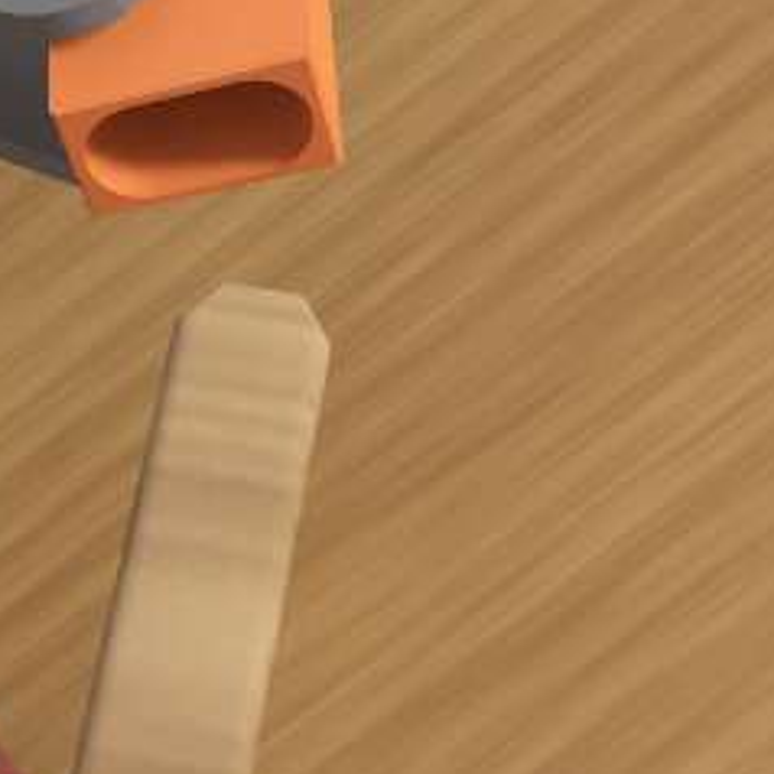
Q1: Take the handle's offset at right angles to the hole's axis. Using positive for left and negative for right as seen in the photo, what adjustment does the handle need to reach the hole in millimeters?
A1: +4.3 mm
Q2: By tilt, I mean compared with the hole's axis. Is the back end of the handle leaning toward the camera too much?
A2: No
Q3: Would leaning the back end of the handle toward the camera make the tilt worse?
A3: No
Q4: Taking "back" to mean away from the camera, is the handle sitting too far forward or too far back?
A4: too far back
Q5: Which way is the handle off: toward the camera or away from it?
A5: Away from the camera, 7.1 mm.
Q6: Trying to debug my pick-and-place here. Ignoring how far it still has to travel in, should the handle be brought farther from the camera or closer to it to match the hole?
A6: Closer
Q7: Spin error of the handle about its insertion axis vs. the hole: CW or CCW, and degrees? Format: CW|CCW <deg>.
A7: CW 17.8
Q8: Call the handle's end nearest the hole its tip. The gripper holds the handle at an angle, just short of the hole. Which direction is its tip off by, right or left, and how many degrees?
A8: Right, 11.8 degrees
